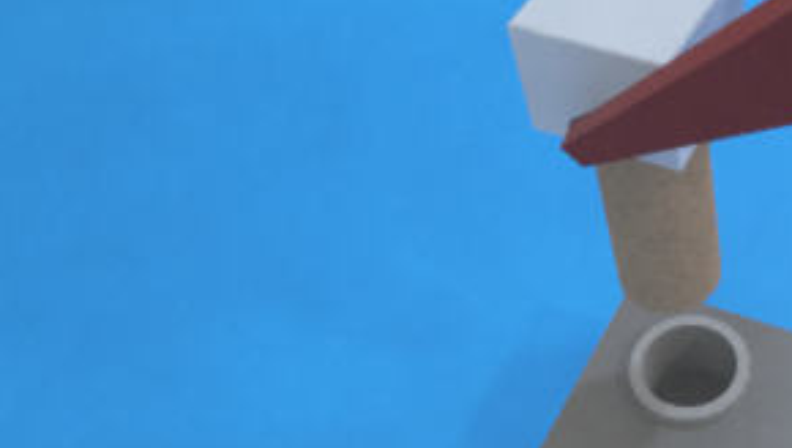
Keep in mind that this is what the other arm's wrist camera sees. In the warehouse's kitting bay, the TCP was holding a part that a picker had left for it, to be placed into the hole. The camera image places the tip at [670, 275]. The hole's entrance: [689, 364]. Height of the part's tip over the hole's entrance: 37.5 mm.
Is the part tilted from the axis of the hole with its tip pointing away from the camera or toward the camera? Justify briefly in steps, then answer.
Tip at [670, 275]
50 mm back along its center line: [650, 140]
If it were straight, that would be at [656, 147]
The difference has a component of 8.1 px away from the camera
At about 3.24 px/mm, that's 8.1 / 3.24 = 2.5 mm
Its top leans asin(2.5 / 50) = 3° that way, so its tip points toward the camera
Answer: Toward
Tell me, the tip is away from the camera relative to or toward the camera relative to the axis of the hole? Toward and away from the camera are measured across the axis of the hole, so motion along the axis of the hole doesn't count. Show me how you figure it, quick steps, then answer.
Tip at [670, 275], hole at [689, 364]
Gap along the axis ≈ 37.5 mm
Pushed straight in, it lands at [679, 351]
Its miss has a component of 14.6 px away from the camera
Scale that way ≈ 2.96 px/mm
Offset = 14.6 / 2.96 = 4.9 mm
Answer: Away
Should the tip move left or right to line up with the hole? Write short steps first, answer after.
Tip at [670, 275], hole at [689, 364]
Gap along the axis ≈ 37.5 mm
Pushed straight in, it lands at [679, 351]
Its miss has a component of 8.3 px left
Scale that way ≈ 3.49 px/mm
Offset = 8.3 / 3.49 = 2.4 mm
Answer: Right
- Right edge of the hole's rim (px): [737, 359]
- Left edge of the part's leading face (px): [625, 281]
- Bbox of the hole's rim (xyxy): [641, 324, 737, 407]
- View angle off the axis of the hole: 31°
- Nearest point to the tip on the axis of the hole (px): [681, 289]
